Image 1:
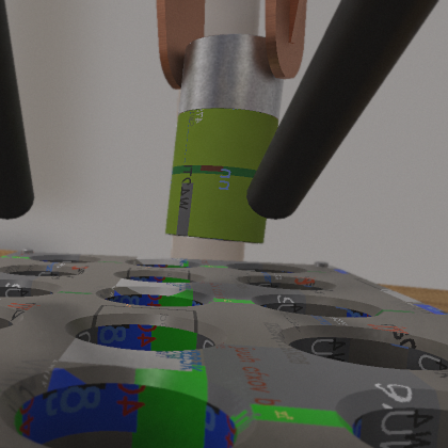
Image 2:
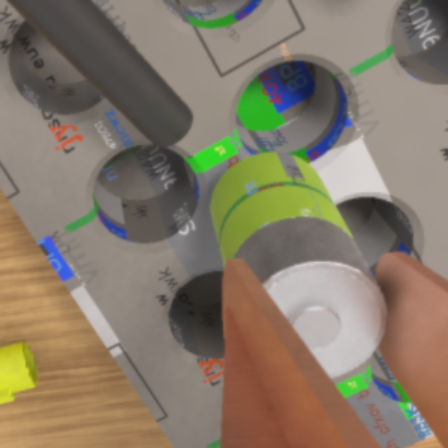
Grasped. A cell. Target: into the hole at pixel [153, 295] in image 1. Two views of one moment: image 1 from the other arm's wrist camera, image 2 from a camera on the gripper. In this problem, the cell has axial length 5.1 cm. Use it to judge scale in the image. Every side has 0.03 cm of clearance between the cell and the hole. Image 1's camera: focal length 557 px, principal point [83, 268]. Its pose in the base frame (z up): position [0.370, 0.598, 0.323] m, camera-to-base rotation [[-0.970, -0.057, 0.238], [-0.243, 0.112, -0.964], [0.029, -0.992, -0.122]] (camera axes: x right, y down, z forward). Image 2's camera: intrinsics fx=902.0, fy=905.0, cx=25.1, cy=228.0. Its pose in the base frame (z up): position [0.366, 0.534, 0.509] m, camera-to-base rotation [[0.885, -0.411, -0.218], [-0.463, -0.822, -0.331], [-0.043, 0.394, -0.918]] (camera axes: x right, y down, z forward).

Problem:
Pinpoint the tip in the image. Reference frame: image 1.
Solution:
[213, 239]

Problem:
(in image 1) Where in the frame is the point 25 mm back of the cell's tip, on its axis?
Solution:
[224, 146]

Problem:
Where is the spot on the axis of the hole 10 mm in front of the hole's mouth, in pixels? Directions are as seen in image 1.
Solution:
[155, 257]

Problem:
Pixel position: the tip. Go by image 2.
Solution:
[267, 203]

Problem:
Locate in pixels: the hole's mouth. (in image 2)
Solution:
[293, 117]

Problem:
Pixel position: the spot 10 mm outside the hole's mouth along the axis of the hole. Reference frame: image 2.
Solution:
[303, 130]

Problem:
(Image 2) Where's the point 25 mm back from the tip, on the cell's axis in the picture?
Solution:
[288, 257]

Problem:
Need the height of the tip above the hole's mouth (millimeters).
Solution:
14.6

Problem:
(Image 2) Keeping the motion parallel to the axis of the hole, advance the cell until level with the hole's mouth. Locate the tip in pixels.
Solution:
[255, 181]

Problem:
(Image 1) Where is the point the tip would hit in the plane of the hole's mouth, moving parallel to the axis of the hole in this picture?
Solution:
[210, 292]

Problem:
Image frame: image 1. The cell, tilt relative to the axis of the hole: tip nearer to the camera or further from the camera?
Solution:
nearer

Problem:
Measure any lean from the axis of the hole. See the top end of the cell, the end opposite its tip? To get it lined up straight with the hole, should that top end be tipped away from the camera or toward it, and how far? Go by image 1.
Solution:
Toward the camera, 3 degrees.

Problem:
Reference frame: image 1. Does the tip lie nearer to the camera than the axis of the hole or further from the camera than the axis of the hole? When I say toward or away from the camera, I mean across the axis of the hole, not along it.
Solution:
further

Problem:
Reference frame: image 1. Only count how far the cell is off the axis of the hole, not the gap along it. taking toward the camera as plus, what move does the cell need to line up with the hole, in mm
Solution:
+10.1 mm

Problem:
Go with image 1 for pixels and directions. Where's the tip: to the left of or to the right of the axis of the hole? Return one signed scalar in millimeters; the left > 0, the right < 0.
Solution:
-14.7

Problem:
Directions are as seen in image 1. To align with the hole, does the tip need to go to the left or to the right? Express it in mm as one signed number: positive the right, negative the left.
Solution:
-14.7

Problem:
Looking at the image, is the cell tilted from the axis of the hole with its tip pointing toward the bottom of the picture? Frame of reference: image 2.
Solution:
no

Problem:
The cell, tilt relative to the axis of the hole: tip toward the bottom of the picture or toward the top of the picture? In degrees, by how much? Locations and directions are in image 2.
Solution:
4° up
